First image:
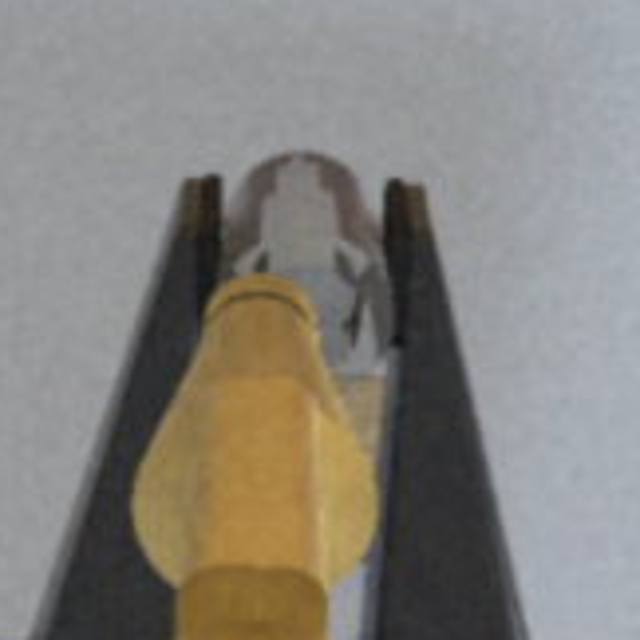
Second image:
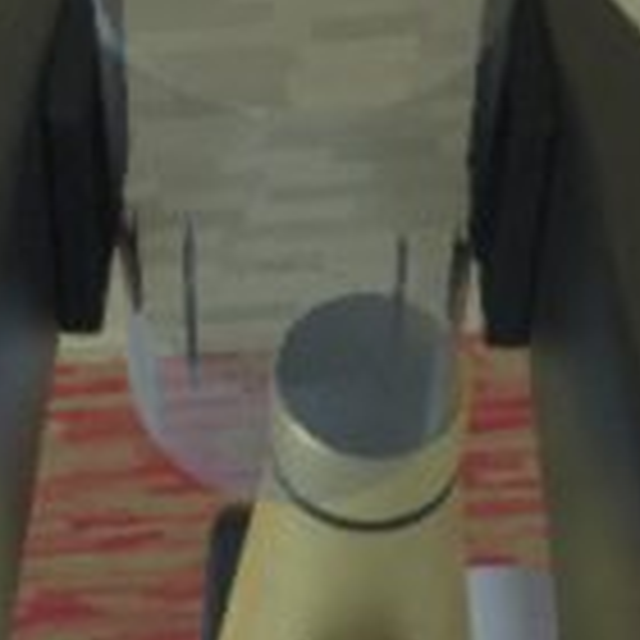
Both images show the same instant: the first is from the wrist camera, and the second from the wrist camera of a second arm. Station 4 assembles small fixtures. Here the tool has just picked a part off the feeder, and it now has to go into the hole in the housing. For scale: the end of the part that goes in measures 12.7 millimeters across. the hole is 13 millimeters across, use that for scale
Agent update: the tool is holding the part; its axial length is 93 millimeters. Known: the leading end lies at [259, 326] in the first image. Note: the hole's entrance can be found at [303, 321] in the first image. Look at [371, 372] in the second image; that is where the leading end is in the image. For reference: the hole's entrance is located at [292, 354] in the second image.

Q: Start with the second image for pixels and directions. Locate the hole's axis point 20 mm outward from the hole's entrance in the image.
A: [288, 516]

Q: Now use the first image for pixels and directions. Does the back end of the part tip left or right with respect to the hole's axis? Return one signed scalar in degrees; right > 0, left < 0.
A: 0

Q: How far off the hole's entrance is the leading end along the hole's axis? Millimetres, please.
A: 2 mm

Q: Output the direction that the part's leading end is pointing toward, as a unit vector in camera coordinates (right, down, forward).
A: [0.03, -0.55, 0.84]

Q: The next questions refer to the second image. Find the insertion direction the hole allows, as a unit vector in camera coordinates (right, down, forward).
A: [0.01, -0.73, -0.68]

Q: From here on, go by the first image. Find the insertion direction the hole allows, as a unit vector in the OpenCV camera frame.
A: [0.03, -0.55, 0.84]

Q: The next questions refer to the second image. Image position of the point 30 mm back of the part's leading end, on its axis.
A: [352, 597]

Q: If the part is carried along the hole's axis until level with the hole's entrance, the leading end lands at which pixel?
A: [372, 356]

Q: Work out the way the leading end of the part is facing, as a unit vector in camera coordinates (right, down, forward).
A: [0.01, -0.73, -0.68]

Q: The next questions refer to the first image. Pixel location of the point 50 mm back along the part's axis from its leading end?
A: [253, 543]

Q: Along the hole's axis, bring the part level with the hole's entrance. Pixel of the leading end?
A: [260, 320]

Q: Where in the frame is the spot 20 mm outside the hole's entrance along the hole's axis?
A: [306, 392]

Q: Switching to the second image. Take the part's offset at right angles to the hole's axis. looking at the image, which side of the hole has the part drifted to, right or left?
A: right
